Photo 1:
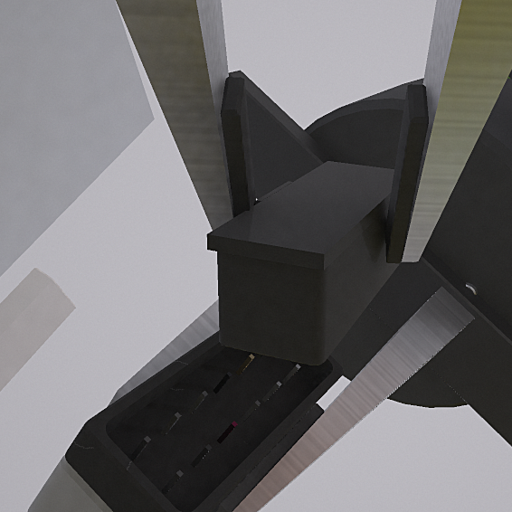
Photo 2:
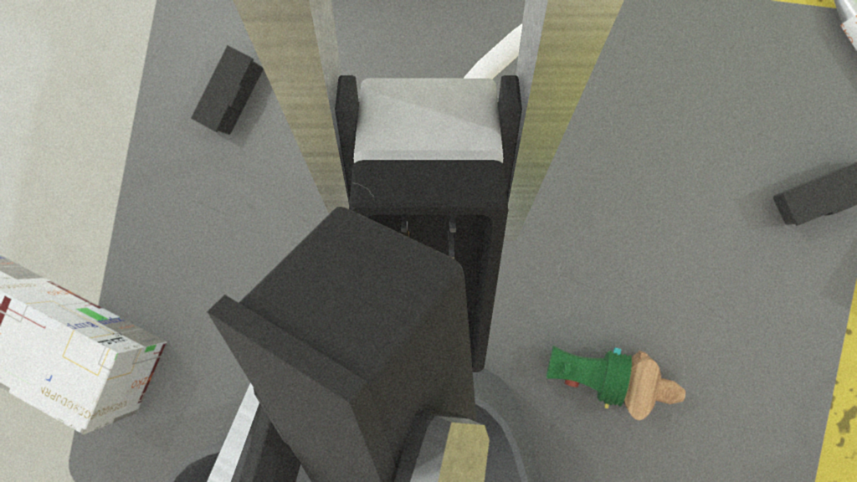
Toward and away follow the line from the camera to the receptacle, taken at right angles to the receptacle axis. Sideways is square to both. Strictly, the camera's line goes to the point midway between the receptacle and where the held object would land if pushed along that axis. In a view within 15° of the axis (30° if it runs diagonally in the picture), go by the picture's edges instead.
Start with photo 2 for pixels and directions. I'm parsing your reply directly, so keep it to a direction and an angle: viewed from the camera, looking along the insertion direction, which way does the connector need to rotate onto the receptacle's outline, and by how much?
clockwise 6.6°
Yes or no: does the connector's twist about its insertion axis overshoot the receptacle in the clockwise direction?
No
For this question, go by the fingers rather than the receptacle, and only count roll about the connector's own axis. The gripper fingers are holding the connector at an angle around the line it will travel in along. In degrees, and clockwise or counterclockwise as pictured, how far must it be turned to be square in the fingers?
20.8 degrees, counterclockwise
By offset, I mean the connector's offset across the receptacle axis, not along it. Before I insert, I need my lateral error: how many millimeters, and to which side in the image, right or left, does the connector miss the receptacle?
1.1 mm, left
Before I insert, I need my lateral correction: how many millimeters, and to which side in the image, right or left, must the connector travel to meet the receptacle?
1.1 mm, right
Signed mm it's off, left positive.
1.1 mm
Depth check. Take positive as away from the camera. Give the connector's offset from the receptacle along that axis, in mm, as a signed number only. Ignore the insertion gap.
-13.1
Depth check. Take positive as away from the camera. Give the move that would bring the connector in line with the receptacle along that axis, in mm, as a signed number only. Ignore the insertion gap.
+13.1
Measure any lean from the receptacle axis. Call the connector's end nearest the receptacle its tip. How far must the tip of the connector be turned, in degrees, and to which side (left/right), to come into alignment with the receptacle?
34.7 degrees, left
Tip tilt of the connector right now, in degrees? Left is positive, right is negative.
-34.7°
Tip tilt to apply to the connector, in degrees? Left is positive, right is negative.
+34.7°
